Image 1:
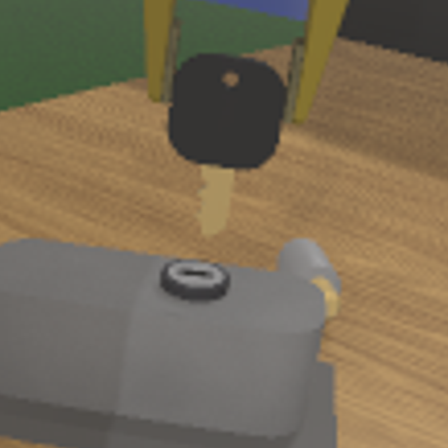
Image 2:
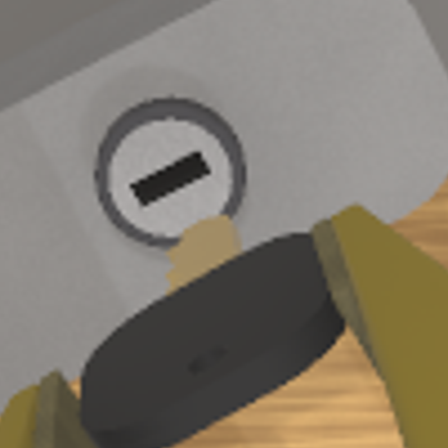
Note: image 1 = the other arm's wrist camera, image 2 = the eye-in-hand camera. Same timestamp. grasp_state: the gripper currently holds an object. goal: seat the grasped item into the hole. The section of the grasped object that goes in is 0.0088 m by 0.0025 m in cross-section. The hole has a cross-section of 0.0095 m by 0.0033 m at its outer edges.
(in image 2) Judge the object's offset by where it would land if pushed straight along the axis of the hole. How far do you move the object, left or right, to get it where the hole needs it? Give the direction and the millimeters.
3 mm left
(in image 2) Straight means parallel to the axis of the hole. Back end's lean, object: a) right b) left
a
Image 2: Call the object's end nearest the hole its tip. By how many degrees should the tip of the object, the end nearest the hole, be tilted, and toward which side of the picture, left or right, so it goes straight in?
2° to the right
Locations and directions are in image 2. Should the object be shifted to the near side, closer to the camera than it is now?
Yes
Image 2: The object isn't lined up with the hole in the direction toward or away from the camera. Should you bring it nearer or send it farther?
Nearer
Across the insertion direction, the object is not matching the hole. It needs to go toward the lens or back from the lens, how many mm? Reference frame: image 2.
Toward the lens, 2 mm.
